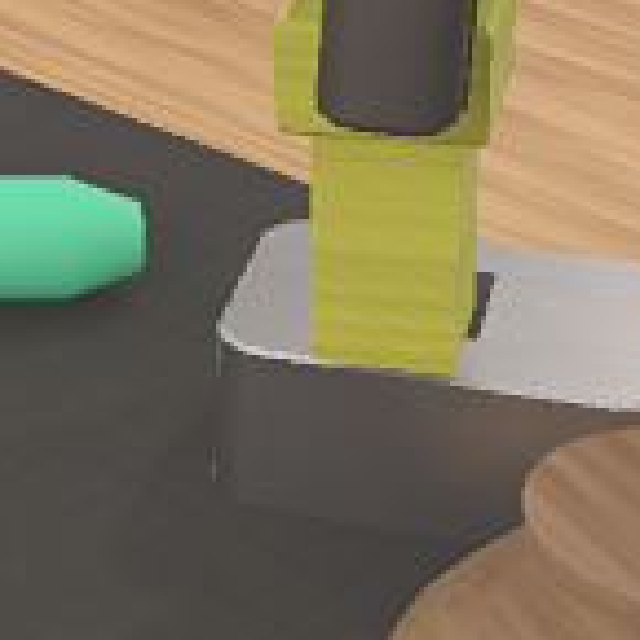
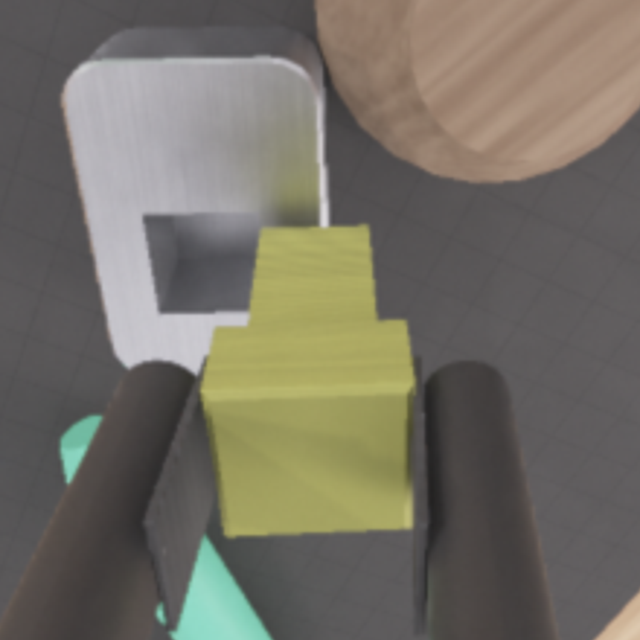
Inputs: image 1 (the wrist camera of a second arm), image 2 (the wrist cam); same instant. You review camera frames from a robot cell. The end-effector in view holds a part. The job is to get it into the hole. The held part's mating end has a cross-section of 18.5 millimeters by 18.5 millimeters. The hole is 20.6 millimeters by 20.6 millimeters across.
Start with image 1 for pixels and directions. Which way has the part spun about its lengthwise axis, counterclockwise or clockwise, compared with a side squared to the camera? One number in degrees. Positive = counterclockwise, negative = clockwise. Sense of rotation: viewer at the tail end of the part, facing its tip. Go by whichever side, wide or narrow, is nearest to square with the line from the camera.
-9
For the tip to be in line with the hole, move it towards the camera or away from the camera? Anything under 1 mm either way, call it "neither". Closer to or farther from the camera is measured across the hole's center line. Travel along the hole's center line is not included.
away
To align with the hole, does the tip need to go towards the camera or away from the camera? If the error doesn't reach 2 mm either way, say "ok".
away
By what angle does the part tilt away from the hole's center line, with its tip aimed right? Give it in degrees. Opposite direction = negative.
3
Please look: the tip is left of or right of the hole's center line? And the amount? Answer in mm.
left, 2.3 mm
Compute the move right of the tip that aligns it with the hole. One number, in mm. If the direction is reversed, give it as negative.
2.3
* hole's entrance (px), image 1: (414, 295)
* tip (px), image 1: (394, 333)
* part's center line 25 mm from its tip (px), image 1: (396, 165)
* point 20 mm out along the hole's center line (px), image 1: (425, 170)
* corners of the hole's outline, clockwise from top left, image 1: (355, 254), (497, 273), (478, 340), (328, 319)
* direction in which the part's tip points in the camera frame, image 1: [0.08, 0.89, 0.45]
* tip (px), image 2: (317, 273)
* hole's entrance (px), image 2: (207, 264)
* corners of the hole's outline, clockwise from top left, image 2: (141, 214), (259, 211), (267, 312), (158, 315)
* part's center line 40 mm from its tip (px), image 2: (314, 421)
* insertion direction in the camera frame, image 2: [-0.05, -0.51, 0.86]
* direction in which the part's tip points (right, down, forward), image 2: [-0.05, -0.56, 0.83]
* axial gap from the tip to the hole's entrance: 4.9 mm
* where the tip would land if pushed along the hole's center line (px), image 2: (317, 261)
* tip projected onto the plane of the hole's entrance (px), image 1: (391, 364)
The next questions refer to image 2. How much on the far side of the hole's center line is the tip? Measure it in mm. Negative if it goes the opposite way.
-4.6
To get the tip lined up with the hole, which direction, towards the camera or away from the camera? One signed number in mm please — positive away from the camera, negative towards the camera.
4.6
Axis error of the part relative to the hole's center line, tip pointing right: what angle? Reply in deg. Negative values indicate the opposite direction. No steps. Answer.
-1
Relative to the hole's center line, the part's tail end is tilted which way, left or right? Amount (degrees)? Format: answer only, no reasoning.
right, 1 degree
